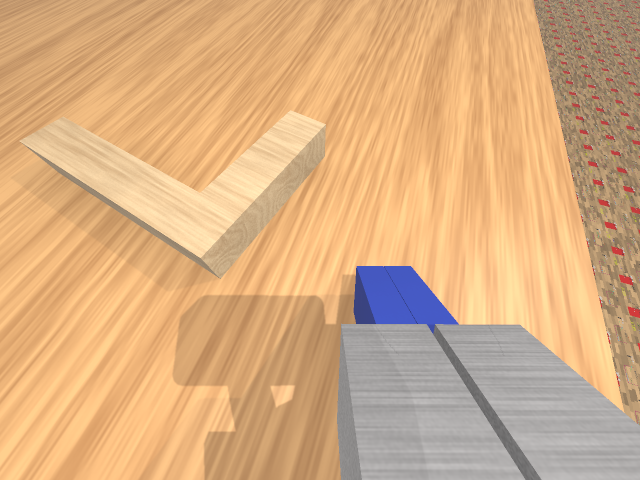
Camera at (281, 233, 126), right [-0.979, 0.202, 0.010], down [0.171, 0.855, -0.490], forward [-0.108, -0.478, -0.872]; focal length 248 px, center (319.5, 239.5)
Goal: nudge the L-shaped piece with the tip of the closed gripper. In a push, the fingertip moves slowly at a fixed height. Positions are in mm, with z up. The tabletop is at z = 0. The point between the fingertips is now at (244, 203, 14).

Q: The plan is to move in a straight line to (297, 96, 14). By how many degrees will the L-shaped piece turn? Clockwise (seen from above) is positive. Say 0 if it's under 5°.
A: -28

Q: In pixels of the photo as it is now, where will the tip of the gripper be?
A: (251, 147)
